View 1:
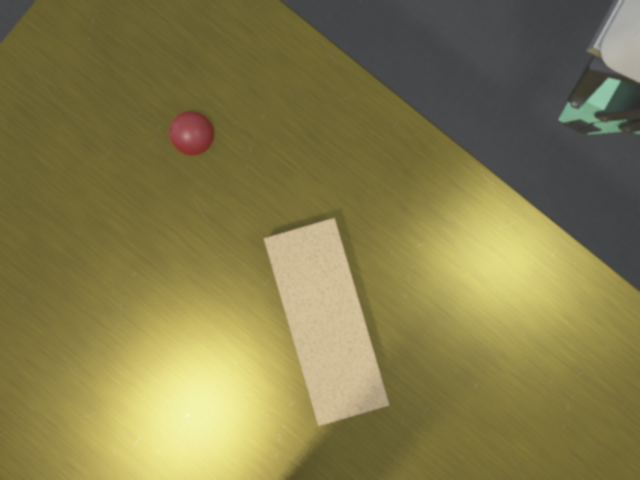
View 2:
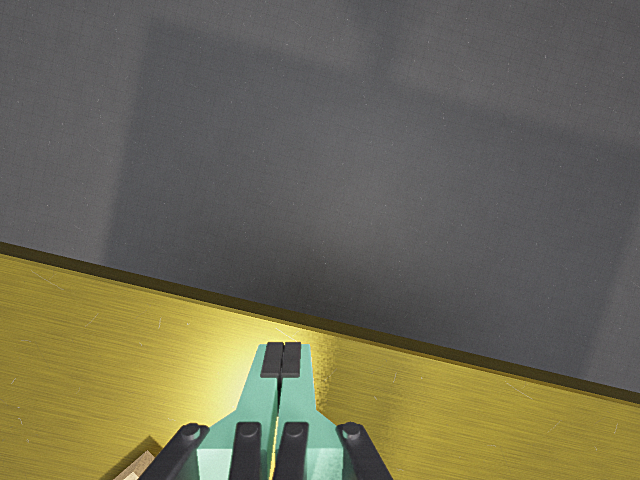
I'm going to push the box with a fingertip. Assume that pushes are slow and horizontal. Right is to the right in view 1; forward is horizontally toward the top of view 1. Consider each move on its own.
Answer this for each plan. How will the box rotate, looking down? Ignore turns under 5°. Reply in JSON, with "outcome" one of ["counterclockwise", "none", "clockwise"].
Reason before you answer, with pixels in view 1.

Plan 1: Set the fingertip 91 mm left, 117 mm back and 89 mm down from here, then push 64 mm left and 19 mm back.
Center of mass: [326, 319]
Path: [396, 299] to [313, 323]
The line of the push goes through the center of mass.
That leaves almost no lever to turn it.
Answer: {"outcome": "none"}

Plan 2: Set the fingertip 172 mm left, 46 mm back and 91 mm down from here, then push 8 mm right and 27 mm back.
Center of mass: [326, 319]
Path: [290, 207] to [300, 242]
Looking along the push, its line passes 2 mm right of the center of mass.
That leaves almost no lever to turn it.
Answer: {"outcome": "none"}
